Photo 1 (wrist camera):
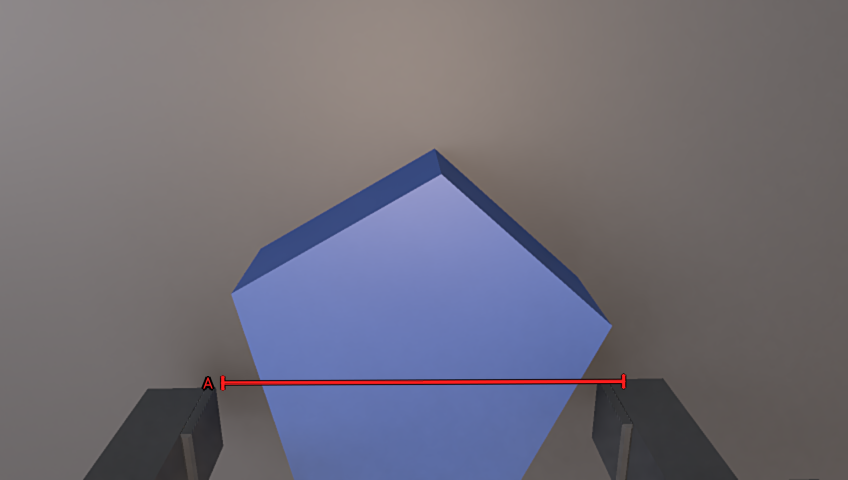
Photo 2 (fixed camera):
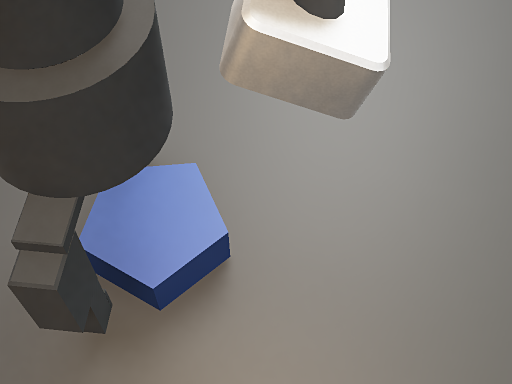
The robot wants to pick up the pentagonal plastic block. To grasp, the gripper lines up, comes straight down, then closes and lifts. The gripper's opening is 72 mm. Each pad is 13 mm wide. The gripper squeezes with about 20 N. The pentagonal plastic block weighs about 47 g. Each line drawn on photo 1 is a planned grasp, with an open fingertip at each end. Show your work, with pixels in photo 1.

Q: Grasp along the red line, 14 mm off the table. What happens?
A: Open fingertips: (222, 382) and (623, 381)
Way in: clear.
The fingers overlap it by 7 mm from their tips.
Width at the pads: 53 mm
Once gripped, the pads press on it about 20° from head-on.
Weight: about 47 g
Center of mass: (417, 335), 8 mm horizontally from the middle of where it's gripped
The pads can hold that.
Answer: It's held firmly, and lifts cleanly.
